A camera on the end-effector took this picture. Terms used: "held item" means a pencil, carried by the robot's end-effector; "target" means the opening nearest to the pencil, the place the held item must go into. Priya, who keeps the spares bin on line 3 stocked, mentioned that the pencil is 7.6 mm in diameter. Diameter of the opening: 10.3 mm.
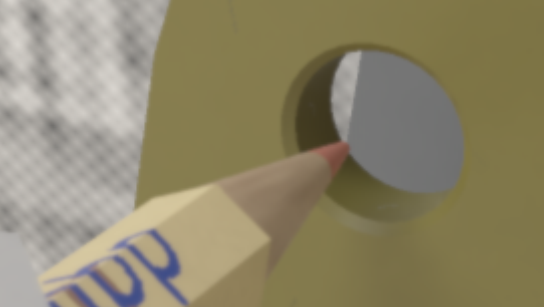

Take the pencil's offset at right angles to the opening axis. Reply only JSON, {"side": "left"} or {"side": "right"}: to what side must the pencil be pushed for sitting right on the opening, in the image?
{"side": "right"}
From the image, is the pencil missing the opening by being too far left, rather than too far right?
Yes
